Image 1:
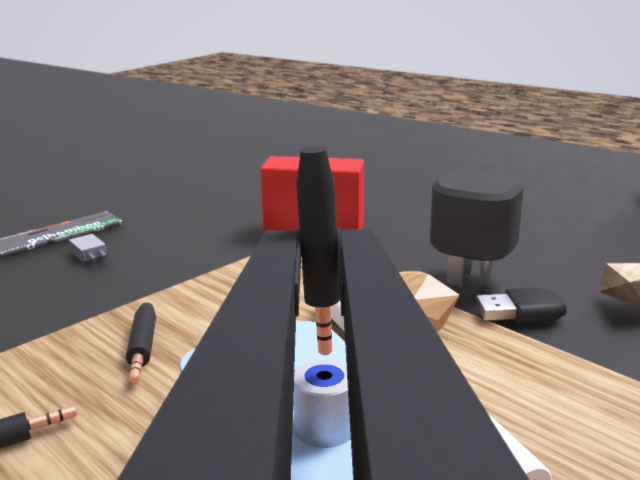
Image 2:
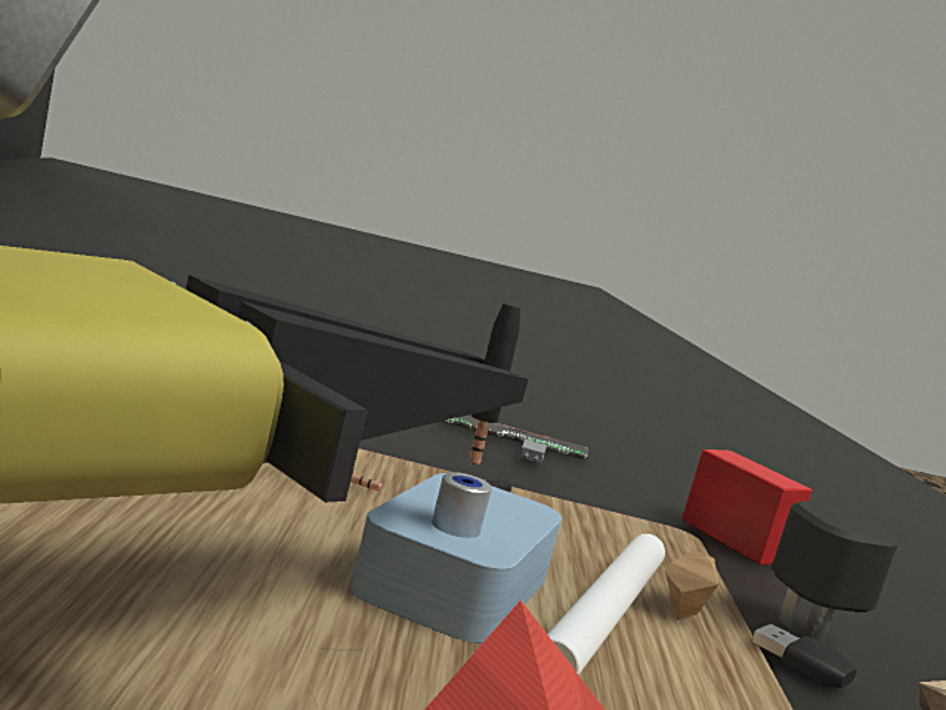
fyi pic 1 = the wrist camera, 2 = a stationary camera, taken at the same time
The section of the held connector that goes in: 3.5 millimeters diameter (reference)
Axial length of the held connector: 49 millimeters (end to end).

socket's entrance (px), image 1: (324, 375)
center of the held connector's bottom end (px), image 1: (325, 352)
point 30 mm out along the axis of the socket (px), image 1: (322, 260)
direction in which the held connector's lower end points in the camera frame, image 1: [0.05, 0.92, 0.38]
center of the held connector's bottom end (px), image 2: (474, 463)
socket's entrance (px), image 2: (467, 481)
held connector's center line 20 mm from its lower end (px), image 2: (489, 399)
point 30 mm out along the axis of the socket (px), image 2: (491, 387)
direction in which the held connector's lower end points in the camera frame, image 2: [-0.22, 0.96, 0.15]
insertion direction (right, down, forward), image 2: [-0.24, 0.95, 0.19]
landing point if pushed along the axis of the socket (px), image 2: (469, 481)
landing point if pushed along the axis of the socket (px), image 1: (325, 374)
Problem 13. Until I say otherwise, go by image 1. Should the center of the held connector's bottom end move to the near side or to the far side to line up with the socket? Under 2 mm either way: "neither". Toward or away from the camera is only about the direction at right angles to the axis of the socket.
neither
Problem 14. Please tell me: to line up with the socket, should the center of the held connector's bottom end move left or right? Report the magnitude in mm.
left, 0.3 mm
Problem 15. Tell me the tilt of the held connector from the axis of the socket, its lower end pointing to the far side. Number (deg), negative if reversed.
-0.7
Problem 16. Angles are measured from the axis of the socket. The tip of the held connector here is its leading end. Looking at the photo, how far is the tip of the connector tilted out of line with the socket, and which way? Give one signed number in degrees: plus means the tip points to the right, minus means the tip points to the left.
2.1°
